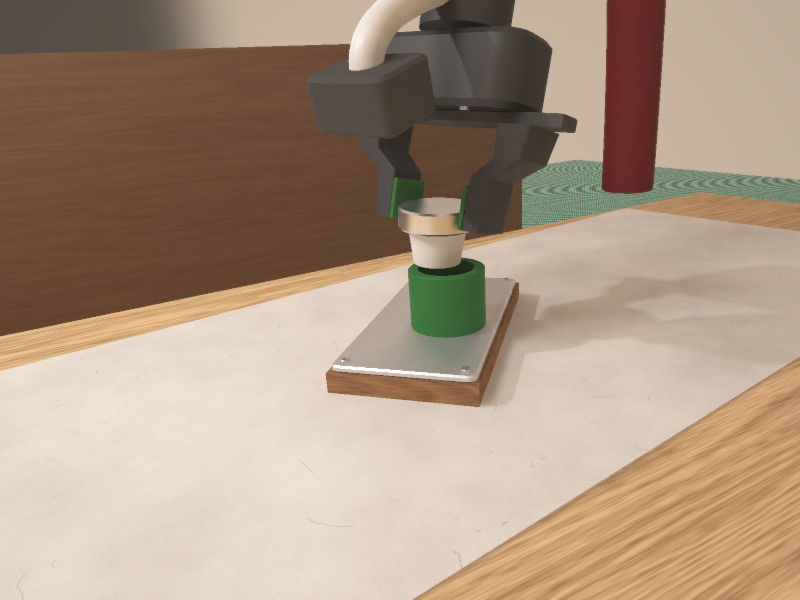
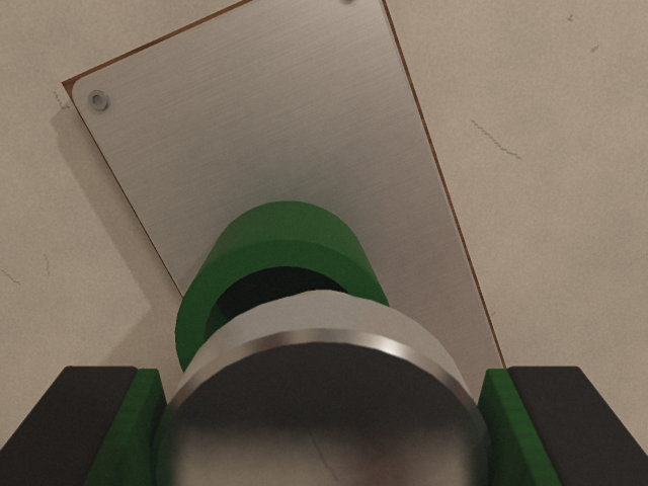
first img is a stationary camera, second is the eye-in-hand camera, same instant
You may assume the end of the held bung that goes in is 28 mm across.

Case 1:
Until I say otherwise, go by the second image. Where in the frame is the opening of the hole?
[286, 342]
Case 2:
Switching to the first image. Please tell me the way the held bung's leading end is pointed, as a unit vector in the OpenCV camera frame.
[0.02, 0.93, 0.37]
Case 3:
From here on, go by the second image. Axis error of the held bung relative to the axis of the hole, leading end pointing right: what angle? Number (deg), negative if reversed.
3.4
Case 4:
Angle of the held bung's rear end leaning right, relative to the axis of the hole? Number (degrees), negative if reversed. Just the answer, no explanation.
-3.4
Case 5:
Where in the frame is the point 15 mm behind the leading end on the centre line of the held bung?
[322, 408]
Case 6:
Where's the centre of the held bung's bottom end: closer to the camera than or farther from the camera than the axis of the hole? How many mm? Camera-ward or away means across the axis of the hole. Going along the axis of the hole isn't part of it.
1.3 mm farther
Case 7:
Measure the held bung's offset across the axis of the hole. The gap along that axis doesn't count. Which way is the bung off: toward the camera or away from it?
Away from the camera, 1.3 mm.
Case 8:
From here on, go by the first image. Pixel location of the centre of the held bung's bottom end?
[437, 261]
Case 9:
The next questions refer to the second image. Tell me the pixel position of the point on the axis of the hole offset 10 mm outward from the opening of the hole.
[284, 374]
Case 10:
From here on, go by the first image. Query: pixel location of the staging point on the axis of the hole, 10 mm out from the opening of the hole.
[445, 248]
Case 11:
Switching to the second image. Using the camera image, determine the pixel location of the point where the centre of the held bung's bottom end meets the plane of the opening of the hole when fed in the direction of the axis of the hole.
[321, 347]
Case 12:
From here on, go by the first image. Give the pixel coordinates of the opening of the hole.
[446, 267]
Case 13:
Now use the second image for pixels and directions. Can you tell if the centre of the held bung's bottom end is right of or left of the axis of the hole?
Right
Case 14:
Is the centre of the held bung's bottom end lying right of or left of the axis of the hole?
Right
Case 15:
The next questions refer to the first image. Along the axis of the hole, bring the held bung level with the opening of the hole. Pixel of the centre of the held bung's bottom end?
[437, 265]
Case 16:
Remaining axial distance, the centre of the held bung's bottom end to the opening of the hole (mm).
2.1 mm
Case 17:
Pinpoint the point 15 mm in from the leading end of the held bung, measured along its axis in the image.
[437, 232]
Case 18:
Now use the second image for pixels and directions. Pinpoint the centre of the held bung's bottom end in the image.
[322, 353]
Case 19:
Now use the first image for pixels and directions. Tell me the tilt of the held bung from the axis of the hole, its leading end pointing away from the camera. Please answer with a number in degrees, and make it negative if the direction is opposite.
1.9
